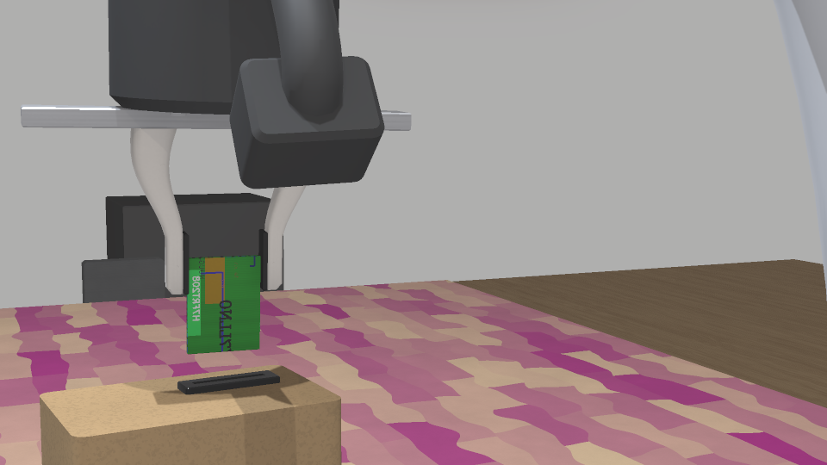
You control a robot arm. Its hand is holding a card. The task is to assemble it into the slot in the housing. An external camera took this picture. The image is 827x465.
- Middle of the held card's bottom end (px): (223, 351)
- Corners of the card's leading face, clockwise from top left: (186, 352), (258, 347), (259, 349), (187, 354)
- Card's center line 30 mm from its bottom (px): (223, 262)
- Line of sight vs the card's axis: 73.8°
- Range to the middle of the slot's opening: 35.4 cm
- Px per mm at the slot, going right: 3.1
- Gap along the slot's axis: 8.2 mm
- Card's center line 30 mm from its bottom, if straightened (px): (222, 261)
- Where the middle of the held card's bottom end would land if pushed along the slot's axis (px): (223, 375)
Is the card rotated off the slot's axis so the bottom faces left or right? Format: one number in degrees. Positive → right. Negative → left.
-1.1
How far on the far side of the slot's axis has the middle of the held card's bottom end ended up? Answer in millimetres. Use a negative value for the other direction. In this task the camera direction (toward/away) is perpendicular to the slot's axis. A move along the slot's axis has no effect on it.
5.1
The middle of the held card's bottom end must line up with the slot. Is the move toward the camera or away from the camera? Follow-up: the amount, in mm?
Toward, 5.1 mm
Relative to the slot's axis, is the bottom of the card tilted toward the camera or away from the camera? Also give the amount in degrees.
Away, 3.6°
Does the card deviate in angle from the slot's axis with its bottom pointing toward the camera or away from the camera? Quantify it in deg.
Away, 3.6°
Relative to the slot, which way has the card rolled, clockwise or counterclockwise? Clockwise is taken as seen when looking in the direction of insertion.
Clockwise
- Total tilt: 3.8°
